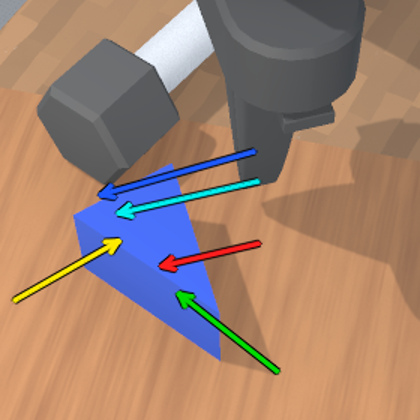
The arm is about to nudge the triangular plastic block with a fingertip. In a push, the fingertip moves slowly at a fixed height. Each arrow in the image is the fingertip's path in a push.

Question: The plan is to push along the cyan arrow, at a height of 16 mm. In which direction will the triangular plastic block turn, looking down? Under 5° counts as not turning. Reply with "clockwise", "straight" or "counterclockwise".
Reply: counterclockwise
